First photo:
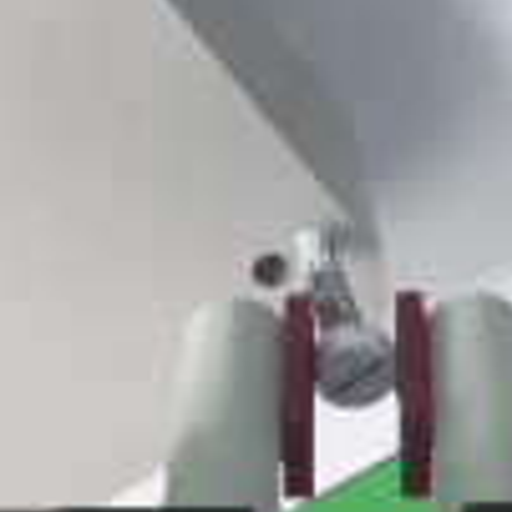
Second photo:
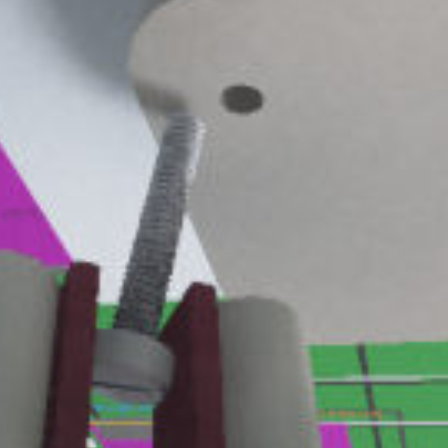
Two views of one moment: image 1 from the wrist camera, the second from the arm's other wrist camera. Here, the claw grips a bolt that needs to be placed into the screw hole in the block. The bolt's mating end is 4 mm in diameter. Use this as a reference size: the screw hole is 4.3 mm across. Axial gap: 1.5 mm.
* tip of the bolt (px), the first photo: (312,244)
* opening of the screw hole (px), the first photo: (272,271)
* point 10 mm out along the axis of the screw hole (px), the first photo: (275,326)
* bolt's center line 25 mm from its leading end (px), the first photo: (357,373)
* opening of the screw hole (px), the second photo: (241,99)
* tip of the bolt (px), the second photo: (185,124)
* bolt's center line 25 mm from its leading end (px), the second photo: (121,381)
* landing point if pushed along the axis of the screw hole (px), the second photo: (186,112)
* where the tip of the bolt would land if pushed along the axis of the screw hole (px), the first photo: (311,236)
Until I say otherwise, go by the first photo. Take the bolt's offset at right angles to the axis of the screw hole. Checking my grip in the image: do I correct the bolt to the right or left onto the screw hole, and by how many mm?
Left, 4.4 mm
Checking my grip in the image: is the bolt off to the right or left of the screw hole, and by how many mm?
Right, 4.4 mm
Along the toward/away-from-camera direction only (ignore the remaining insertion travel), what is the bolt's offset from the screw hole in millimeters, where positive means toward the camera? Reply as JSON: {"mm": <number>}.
{"mm": 3.9}
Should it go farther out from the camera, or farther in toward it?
Farther out from the camera, 3.9 mm.
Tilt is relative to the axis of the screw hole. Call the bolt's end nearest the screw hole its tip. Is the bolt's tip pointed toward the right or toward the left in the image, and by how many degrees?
Toward the left, 6°
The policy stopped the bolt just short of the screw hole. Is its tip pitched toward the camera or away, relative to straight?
Its tip is pitched away from the camera.
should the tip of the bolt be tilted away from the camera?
no
